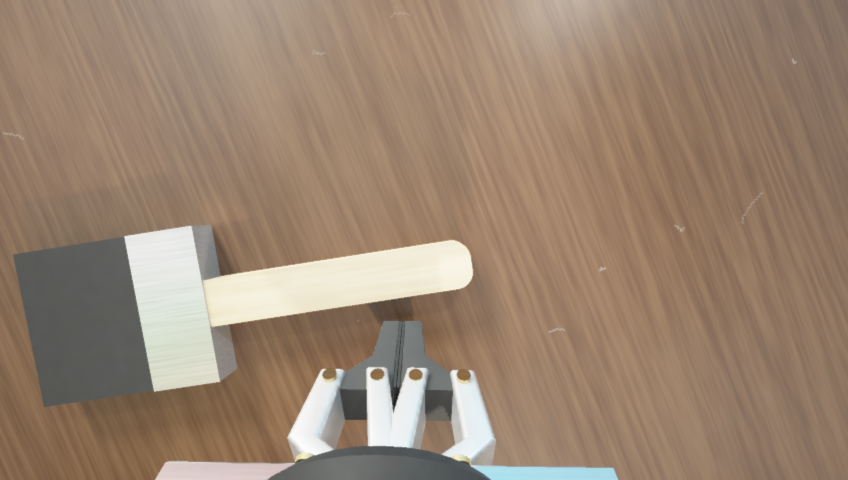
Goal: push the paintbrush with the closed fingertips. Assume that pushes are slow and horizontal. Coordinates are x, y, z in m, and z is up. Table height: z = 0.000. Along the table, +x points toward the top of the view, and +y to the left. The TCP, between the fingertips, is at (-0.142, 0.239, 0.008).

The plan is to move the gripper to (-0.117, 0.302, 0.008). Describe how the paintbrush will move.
It slides, and turns counterclockwise by about 20° (seen from above).

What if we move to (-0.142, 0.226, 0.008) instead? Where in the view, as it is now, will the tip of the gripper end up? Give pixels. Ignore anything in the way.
(435, 335)

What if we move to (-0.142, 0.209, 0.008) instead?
(480, 336)
